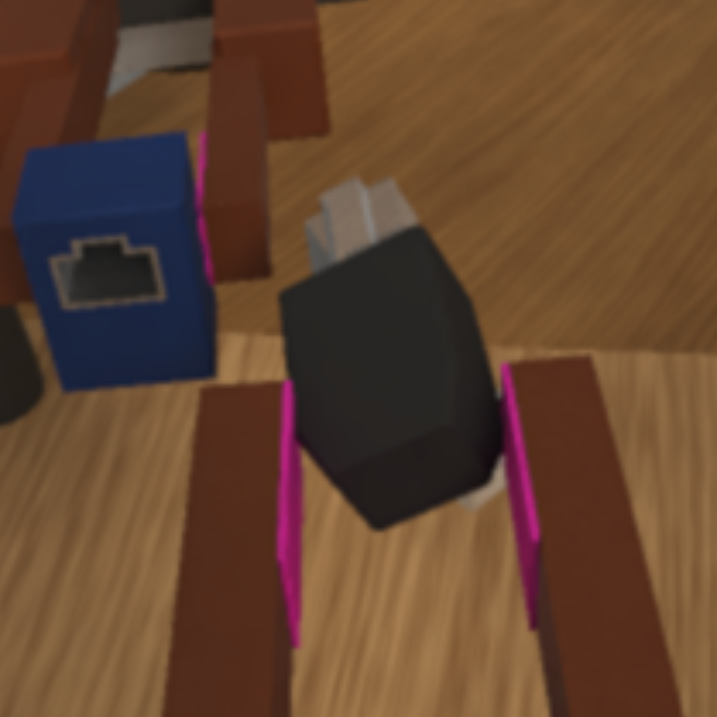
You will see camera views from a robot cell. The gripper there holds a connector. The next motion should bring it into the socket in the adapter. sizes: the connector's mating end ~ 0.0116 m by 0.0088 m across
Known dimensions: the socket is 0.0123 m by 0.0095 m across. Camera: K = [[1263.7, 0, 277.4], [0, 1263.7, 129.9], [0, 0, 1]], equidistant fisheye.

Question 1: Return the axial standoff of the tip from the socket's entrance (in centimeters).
0.46
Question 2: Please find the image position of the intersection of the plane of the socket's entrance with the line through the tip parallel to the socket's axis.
x=356, y=194
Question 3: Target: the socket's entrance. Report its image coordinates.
x=108, y=278
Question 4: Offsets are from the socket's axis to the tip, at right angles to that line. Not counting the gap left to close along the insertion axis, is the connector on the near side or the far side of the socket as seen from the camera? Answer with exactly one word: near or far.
near
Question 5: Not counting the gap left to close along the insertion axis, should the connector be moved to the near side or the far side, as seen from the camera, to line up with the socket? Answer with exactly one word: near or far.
far
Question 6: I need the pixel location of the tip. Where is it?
x=360, y=216
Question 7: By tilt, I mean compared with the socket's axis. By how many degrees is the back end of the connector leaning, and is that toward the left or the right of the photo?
2°, toward the right.
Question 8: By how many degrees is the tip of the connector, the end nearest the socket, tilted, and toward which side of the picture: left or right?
2° to the left
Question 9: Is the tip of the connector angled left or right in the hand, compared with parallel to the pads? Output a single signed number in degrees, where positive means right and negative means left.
-5
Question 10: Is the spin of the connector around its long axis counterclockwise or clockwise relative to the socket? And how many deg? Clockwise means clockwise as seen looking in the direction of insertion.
24 degrees counterclockwise
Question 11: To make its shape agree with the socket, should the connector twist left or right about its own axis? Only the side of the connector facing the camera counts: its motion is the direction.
Right
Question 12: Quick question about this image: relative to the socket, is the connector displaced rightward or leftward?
It's displaced rightward.
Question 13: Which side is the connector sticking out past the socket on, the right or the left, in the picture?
right
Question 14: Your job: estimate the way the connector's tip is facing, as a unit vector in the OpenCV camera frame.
[-0.06, -0.53, 0.84]
